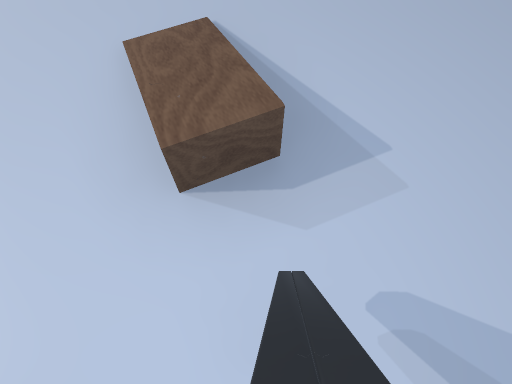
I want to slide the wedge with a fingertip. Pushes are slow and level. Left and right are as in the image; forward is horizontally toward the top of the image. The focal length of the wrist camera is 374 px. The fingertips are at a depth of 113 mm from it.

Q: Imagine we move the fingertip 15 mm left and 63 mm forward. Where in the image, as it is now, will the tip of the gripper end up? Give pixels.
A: [244, 113]

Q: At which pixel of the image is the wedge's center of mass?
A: [201, 99]

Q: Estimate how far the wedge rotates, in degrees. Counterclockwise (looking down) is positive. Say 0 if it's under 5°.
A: 6
